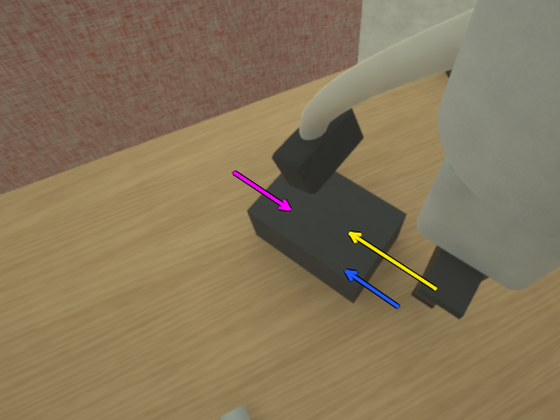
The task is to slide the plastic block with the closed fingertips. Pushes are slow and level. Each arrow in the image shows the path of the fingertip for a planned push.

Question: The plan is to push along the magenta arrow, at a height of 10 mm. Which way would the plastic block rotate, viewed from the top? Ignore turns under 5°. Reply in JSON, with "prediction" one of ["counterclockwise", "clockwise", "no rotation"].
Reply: {"prediction": "no rotation"}
